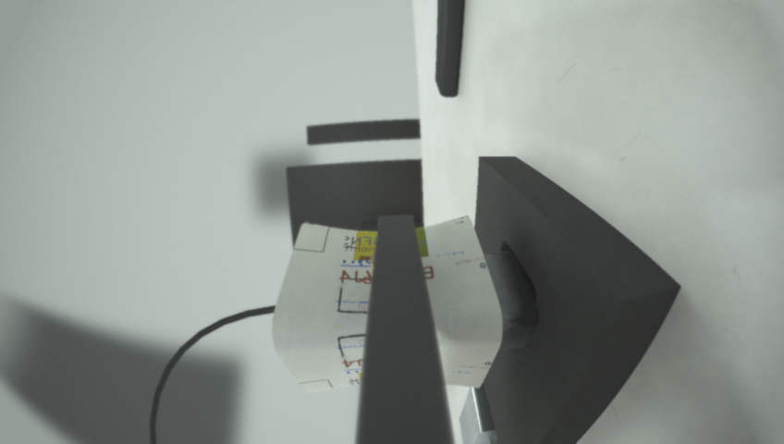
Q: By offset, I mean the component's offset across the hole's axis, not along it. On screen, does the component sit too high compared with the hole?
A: No
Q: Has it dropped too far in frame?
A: Yes
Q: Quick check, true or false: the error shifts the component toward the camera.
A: True
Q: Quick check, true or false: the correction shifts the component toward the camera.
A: False
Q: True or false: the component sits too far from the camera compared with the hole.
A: False
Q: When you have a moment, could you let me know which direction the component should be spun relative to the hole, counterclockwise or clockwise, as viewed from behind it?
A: Counterclockwise
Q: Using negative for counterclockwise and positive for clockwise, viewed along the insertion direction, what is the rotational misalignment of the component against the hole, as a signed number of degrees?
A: +12°
